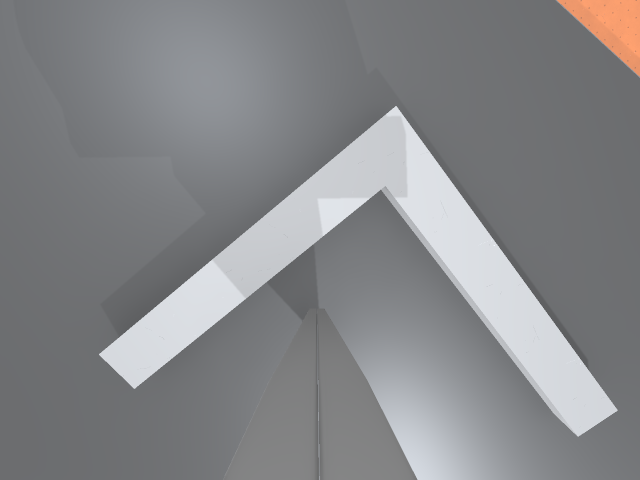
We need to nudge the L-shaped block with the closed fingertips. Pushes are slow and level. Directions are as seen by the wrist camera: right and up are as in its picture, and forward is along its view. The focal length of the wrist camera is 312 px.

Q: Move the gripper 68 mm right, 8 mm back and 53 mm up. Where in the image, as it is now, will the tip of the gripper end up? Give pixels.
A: (498, 187)

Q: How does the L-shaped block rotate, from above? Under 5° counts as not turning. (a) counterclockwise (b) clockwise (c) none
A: c
